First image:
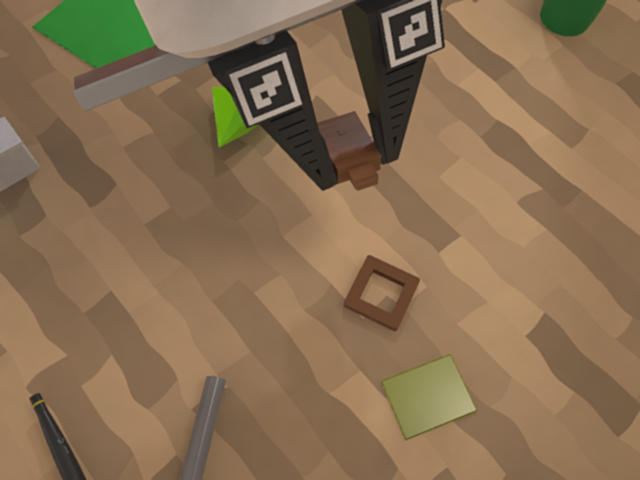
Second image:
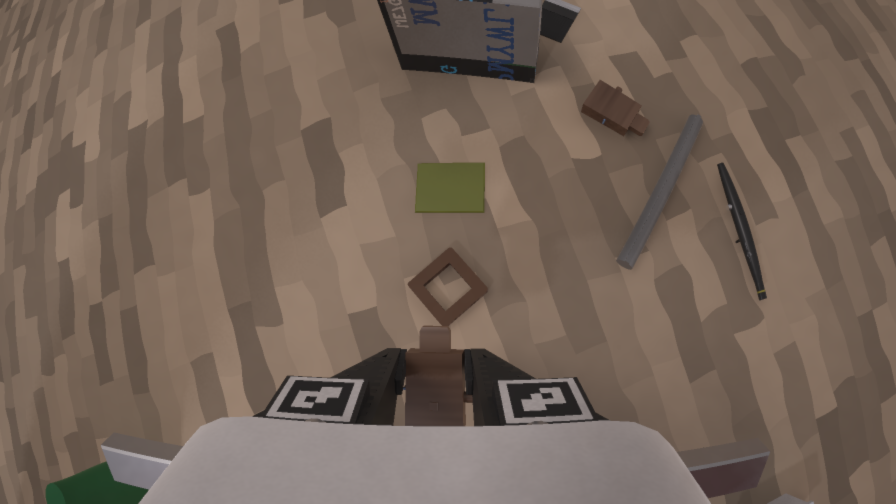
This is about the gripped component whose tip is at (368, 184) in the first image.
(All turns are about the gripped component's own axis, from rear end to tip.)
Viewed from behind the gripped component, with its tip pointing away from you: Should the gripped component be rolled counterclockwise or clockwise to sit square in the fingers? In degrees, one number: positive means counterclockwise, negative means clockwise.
-7
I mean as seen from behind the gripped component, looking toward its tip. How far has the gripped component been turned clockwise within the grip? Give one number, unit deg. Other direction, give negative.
-7
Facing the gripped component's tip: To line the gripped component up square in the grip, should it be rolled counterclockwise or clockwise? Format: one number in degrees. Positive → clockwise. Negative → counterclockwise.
-7
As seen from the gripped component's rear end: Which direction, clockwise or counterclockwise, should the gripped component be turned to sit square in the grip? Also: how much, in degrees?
clockwise, 7°
